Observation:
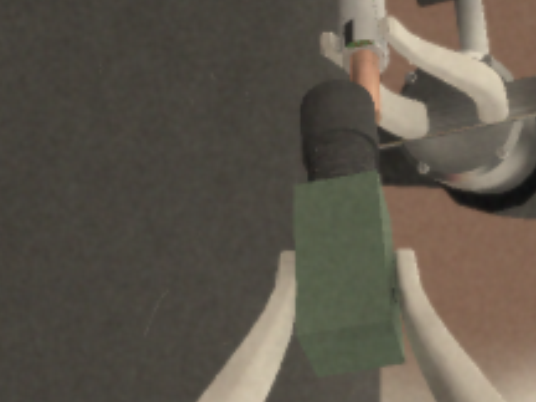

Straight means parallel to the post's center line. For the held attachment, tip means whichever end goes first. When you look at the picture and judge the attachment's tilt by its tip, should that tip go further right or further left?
The tip should go further right.
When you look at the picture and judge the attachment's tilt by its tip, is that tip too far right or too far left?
The tip is too far left.
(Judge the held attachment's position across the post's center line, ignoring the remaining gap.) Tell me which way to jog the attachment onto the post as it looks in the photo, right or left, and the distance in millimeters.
Right, 7.3 millimeters
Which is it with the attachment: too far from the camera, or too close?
Too close to the camera, 6.7 mm.
